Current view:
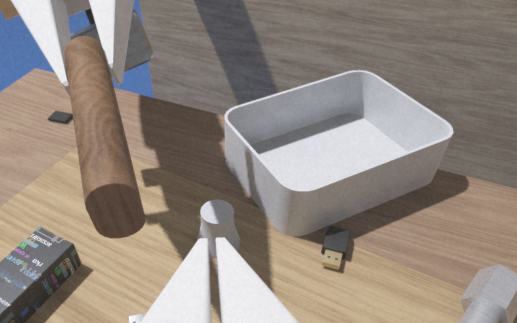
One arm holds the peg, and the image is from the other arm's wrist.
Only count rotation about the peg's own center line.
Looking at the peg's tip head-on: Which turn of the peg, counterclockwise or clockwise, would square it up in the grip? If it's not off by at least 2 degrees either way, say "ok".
counterclockwise
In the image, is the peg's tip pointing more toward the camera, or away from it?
toward
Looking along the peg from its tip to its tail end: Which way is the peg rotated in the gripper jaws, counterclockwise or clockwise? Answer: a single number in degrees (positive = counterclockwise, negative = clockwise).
-9
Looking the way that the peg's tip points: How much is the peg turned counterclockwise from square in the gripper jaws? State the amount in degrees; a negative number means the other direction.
9
